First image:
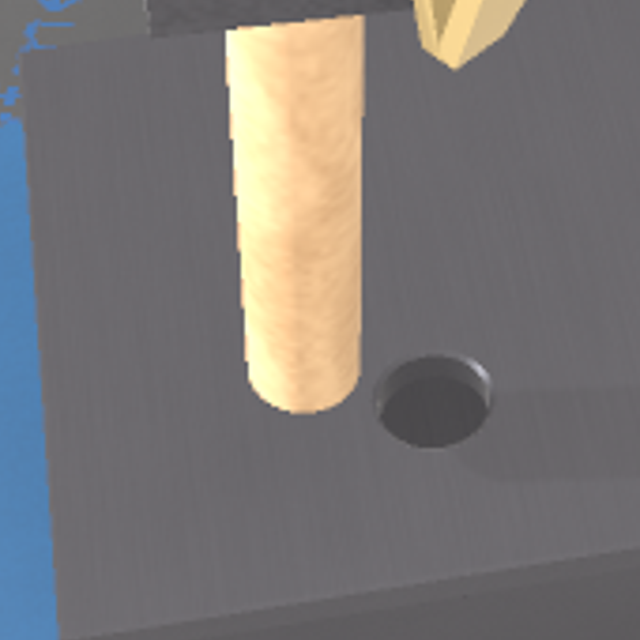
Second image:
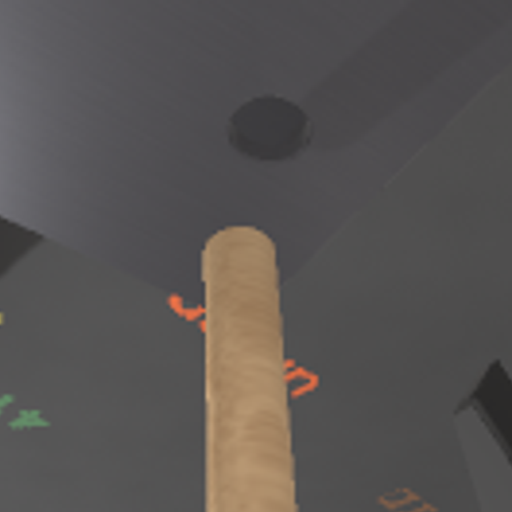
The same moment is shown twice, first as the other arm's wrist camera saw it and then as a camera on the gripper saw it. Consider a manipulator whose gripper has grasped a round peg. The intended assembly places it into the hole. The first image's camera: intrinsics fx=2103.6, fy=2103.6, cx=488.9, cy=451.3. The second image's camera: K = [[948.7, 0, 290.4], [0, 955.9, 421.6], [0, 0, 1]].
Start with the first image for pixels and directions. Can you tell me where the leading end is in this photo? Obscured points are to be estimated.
(304, 371)

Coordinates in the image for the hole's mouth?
(433, 398)

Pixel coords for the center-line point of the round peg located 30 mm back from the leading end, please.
(296, 117)

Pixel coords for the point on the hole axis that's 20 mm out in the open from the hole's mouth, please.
(421, 249)

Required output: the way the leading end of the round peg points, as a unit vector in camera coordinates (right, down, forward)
[-0.06, 0.55, 0.83]

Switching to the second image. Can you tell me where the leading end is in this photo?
(239, 250)

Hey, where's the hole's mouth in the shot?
(269, 131)

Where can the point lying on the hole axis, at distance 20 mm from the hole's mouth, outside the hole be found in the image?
(268, 248)

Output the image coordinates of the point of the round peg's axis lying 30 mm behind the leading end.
(249, 442)

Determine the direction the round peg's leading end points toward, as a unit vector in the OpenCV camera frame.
[-0.07, -0.79, 0.61]

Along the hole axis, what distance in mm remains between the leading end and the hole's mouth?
10.3 mm

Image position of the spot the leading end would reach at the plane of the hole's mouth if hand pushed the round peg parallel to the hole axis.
(241, 194)

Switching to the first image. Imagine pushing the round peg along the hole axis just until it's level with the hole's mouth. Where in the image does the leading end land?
(315, 443)

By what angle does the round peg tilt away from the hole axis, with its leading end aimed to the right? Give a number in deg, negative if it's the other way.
-4

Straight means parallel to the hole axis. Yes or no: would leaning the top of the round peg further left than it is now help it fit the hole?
yes

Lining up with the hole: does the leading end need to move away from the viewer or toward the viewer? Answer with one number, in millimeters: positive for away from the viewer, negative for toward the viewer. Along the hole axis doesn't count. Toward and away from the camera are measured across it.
3.1

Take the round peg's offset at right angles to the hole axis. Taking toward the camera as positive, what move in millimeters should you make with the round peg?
-3.1 mm

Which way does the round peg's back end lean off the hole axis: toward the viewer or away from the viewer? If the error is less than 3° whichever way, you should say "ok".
ok

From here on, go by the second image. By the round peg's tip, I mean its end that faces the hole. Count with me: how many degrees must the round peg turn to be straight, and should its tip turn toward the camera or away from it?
3 degrees, toward the camera.

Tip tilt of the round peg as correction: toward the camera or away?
As correction, the tip should be tilted 3° toward the camera.
